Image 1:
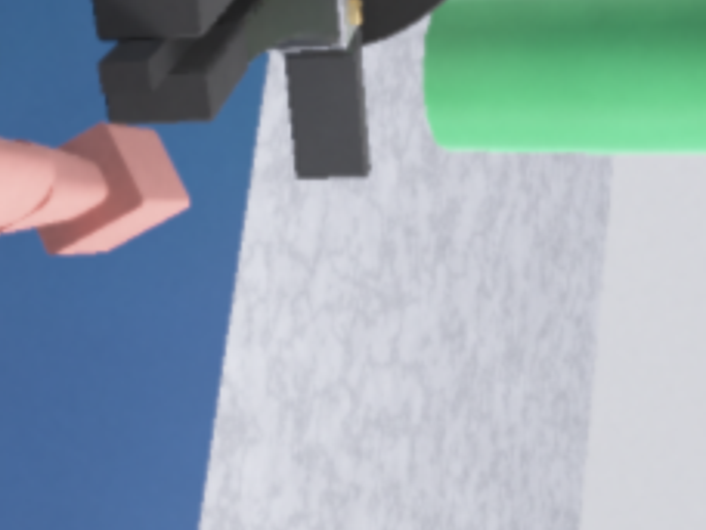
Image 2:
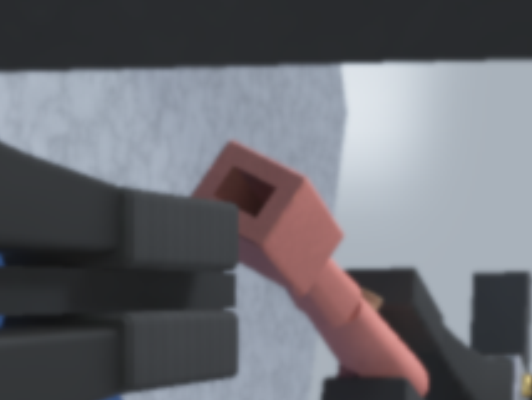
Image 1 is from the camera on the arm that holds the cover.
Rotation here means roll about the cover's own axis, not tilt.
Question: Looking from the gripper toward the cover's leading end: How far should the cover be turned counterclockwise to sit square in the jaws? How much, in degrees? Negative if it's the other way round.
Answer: -29
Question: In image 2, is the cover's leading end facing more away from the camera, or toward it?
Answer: toward
